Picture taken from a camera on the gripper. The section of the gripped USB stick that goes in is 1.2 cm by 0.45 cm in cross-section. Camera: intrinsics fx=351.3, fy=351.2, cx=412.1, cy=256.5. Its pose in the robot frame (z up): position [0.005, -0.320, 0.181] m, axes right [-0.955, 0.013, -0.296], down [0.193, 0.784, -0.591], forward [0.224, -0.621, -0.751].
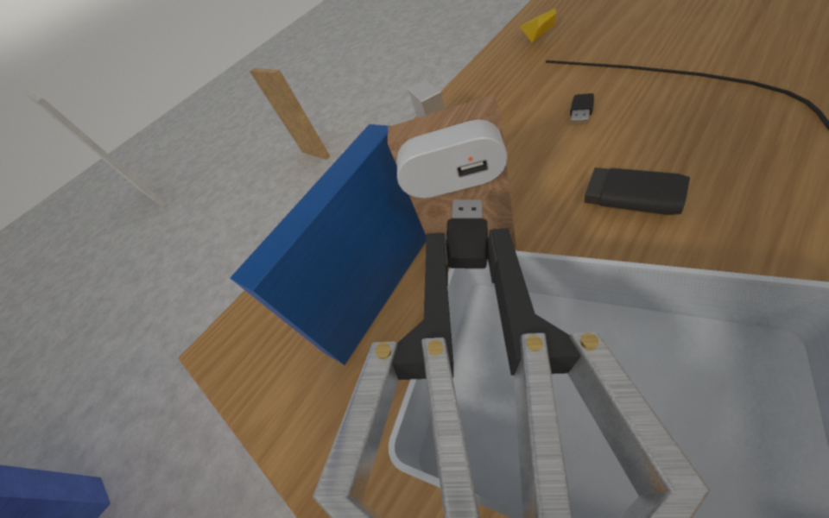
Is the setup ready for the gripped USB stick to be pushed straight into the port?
No. Tilt the gripped USB stick's tail end 7° right, pivoting on its tip. Twist it 12° counterclockwise, as seen from its tail end. Move the gripped USB stick 5.2 mm right and 5.0 mm to the near side. Then push it straight in.

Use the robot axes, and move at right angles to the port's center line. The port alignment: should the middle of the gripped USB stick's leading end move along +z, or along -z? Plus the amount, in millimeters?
4.9 mm +z

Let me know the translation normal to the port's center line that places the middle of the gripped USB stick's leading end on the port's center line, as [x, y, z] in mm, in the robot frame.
[-5.3, -0.1, 4.9]

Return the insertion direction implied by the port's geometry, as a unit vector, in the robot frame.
[0.02, -1.00, 0.00]

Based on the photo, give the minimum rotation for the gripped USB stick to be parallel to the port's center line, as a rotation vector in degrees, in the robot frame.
[-1, 0, 7]

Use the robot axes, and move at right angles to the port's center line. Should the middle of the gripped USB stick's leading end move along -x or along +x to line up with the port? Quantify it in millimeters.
5.3 mm -x
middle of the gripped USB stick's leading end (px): x=467, y=203
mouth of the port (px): x=472, y=168
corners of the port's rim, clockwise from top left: x=457, y=167, x=486, y=160, x=487, y=169, x=459, y=177
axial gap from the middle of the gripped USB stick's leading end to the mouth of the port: 15.2 mm
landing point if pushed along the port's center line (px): x=462, y=180
